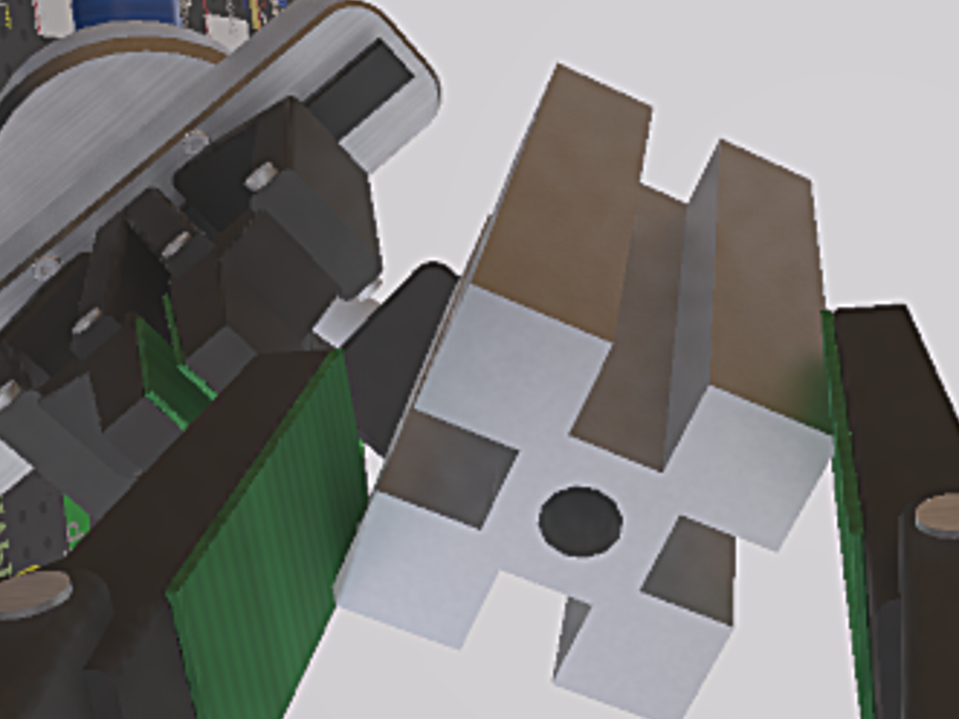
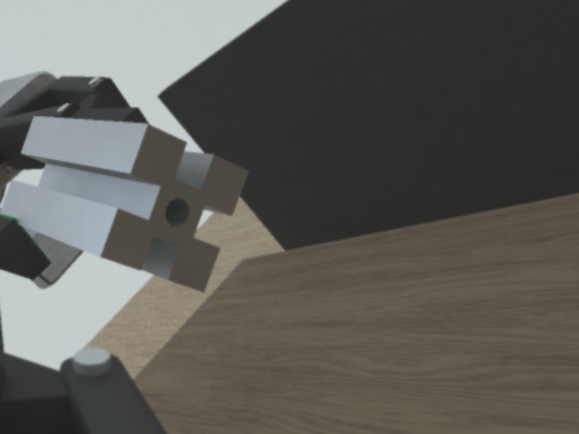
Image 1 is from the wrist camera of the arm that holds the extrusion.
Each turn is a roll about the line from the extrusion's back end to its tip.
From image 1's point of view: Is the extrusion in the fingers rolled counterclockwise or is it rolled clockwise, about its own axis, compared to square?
Clockwise
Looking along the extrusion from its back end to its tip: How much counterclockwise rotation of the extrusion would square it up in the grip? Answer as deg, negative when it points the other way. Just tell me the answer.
30
